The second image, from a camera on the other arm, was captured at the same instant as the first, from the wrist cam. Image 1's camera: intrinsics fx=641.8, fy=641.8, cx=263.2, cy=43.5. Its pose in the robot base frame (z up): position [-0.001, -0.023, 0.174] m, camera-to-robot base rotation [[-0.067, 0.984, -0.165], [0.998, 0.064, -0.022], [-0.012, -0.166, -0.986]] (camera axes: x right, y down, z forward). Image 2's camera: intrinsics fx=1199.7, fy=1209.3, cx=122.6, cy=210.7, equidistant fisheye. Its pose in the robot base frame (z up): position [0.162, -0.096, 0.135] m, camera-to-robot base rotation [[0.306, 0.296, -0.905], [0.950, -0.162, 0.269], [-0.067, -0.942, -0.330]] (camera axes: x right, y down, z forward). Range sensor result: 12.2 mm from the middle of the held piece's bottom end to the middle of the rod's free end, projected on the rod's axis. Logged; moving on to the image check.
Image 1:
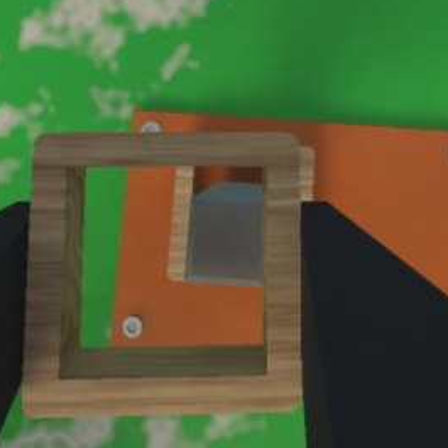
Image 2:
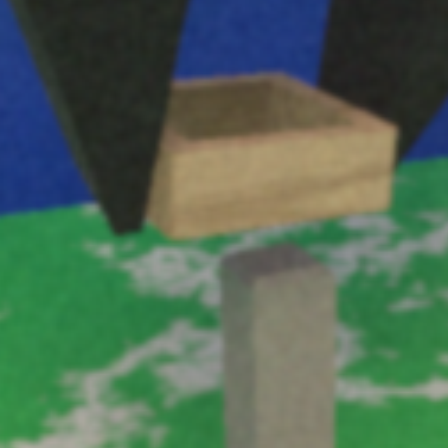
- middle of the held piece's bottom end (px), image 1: x=173, y=252
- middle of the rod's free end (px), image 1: x=227, y=243
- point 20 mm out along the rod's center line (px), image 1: x=216, y=265
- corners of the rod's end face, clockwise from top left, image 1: x=197, y=207, x=262, y=212, x=257, y=280, x=191, y=275
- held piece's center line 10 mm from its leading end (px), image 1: x=166, y=268
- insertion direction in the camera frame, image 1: [0.01, 0.17, 0.99]
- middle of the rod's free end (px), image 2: x=275, y=258
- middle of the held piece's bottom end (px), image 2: x=230, y=185
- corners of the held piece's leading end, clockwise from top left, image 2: x=79, y=164, x=277, y=142, x=394, y=210, x=171, y=242
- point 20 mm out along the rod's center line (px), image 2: x=272, y=125
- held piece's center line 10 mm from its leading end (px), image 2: x=233, y=117
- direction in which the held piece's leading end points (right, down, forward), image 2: [-0.01, 0.94, 0.34]
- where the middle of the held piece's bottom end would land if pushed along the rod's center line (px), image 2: x=233, y=266
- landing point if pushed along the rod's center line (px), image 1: x=185, y=240
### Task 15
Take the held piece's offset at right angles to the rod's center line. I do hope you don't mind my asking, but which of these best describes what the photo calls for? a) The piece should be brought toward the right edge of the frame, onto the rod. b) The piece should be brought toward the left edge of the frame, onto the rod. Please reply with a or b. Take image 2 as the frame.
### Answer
a
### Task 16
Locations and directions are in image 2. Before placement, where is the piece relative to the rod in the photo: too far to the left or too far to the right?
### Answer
It's too far to the left.
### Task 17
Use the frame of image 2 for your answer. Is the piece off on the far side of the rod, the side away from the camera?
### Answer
No
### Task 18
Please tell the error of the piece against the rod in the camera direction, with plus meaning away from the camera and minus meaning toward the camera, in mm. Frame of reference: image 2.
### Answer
-3 mm
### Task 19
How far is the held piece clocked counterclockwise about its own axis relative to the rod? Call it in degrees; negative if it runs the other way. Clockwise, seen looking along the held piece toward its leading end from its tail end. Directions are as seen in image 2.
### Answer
+4
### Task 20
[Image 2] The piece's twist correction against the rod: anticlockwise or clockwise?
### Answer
The twist correction is clockwise.
